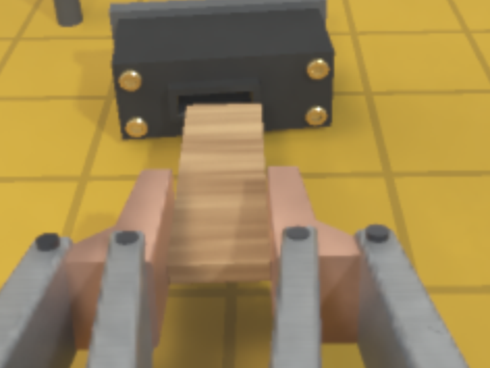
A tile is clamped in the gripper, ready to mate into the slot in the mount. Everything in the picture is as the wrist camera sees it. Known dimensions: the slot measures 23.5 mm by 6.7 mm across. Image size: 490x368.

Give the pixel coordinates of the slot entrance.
(215, 103)
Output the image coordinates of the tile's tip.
(224, 112)
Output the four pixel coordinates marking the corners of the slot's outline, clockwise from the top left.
(177, 96), (252, 92), (252, 110), (178, 114)
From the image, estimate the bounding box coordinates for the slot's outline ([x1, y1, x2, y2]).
[177, 92, 252, 114]
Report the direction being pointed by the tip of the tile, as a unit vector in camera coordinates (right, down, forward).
[-0.02, -0.47, 0.88]
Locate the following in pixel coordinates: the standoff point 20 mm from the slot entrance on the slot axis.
(218, 140)
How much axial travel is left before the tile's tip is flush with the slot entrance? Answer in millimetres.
8.8 mm
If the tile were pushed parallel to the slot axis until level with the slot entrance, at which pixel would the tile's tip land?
(222, 97)
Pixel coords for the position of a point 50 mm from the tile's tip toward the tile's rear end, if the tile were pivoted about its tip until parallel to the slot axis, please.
(234, 223)
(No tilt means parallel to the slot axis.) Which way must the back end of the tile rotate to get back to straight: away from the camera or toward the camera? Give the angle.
Away from the camera, 5°
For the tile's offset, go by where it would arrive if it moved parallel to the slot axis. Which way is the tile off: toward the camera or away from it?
Toward the camera, 2.2 mm.
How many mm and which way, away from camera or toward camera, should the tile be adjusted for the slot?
2.2 mm away from the camera.
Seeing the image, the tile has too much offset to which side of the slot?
The right
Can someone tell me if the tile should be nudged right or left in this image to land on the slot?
It should be nudged left.
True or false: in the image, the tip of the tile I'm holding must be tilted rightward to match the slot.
False
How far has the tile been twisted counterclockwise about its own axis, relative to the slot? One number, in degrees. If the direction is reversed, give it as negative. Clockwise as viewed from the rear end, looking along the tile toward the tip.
0
